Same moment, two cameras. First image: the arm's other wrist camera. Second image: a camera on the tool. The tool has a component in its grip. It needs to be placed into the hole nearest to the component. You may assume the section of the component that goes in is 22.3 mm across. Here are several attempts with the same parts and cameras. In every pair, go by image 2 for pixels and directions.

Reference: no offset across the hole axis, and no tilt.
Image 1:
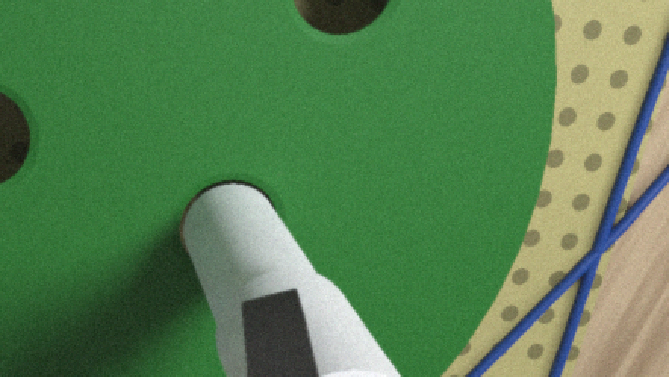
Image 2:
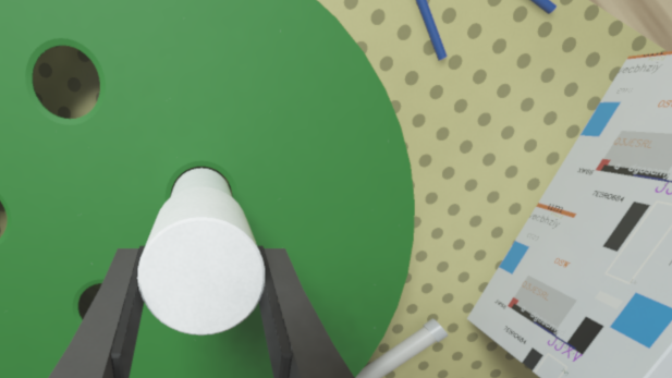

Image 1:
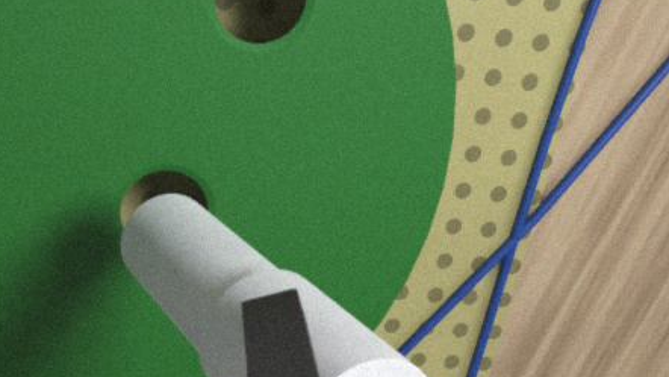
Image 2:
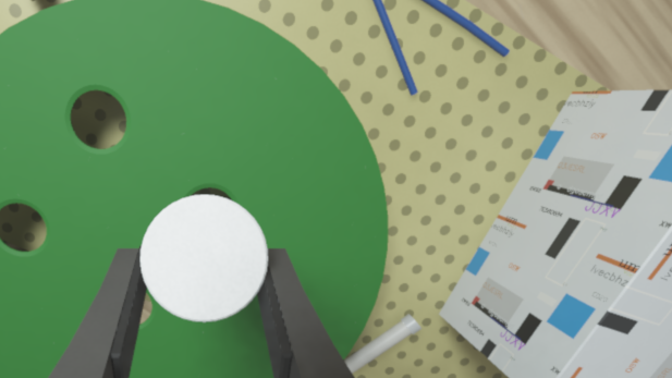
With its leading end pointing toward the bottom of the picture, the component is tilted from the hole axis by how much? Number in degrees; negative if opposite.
14

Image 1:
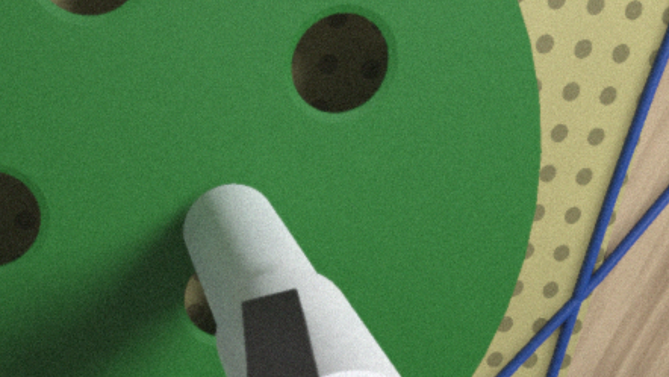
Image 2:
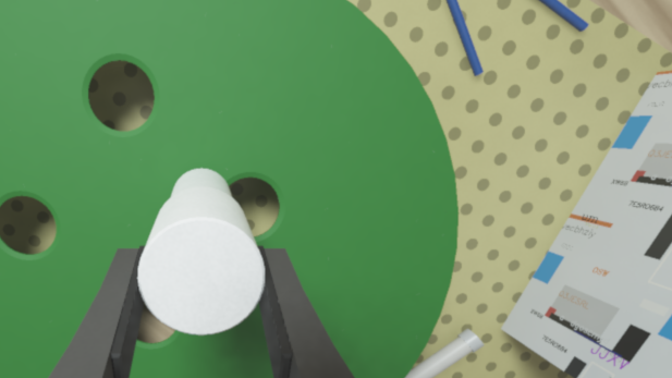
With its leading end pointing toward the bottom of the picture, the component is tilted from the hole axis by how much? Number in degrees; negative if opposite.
-2
